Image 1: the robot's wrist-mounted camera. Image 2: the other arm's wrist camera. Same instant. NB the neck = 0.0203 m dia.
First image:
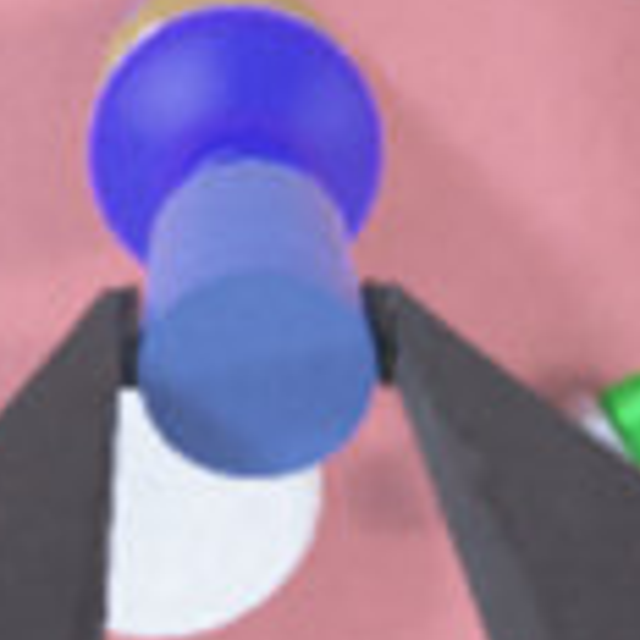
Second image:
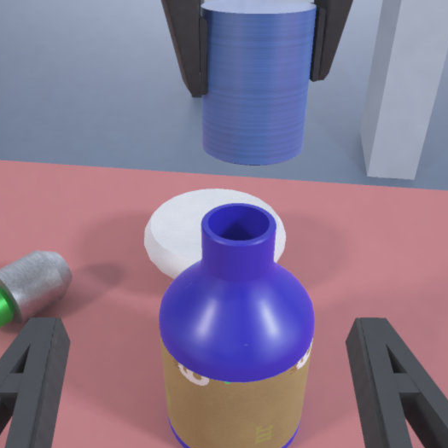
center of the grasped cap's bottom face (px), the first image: (249, 253)
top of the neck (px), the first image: (249, 220)
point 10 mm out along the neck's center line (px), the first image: (254, 244)
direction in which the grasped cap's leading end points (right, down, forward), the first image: [-0.01, -0.39, 0.92]
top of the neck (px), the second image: (238, 222)
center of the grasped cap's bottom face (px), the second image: (251, 146)
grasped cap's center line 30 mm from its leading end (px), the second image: (258, 8)
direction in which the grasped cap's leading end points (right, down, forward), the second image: [0.00, 0.85, 0.53]
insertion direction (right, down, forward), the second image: [0.02, 0.80, 0.60]
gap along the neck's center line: 0.024 m
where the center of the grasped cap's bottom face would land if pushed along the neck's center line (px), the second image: (248, 228)
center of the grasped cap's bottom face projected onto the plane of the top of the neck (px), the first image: (238, 195)
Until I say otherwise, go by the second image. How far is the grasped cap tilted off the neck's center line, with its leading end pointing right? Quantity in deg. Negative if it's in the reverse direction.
0
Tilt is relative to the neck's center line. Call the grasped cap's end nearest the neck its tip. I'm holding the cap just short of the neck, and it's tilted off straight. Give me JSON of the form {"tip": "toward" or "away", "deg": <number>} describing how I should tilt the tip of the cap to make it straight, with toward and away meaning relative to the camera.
{"tip": "away", "deg": 5}
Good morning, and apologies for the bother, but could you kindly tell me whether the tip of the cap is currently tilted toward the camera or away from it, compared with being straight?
Toward
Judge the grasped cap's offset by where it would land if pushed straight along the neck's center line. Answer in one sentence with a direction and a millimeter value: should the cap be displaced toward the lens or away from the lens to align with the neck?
It should be displaced 3 mm away from the lens.
